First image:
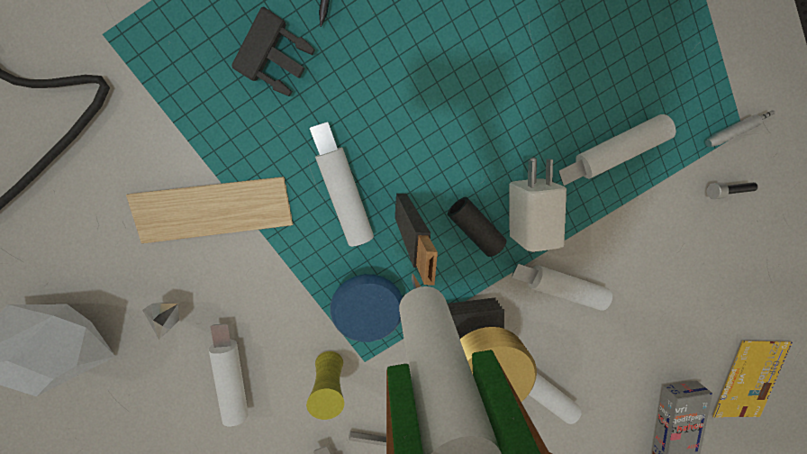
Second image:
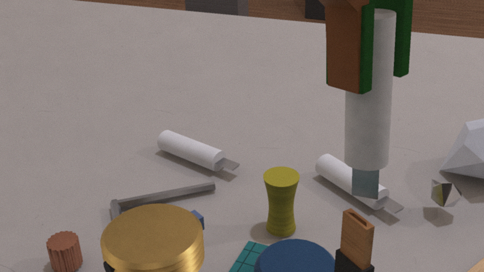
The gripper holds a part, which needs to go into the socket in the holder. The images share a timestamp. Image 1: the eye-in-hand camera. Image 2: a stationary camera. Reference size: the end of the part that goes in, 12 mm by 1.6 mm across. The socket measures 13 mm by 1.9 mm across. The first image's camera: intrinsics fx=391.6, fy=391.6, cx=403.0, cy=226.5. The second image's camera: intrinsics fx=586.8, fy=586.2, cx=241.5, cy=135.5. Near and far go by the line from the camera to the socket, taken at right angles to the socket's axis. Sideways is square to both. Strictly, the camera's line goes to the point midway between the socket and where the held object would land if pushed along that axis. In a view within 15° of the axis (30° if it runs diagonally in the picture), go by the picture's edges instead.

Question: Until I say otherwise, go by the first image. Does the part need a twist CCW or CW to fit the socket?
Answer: It needs a 33° twist CW.
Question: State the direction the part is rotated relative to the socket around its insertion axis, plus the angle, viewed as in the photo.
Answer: counterclockwise, 33°
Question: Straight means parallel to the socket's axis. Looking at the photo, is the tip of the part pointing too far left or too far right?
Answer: It's pointing too far right.
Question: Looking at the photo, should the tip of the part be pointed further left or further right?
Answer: It should be pointed further left.
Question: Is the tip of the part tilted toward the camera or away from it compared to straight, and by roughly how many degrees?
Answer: Toward the camera, 4°
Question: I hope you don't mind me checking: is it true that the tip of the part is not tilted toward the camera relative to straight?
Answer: No
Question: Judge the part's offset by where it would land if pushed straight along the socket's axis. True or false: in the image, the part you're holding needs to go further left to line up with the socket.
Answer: False
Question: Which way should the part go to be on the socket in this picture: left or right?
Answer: right
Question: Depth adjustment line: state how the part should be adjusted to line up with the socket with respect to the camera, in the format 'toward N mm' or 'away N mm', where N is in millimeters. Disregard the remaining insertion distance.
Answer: toward 0.8 mm
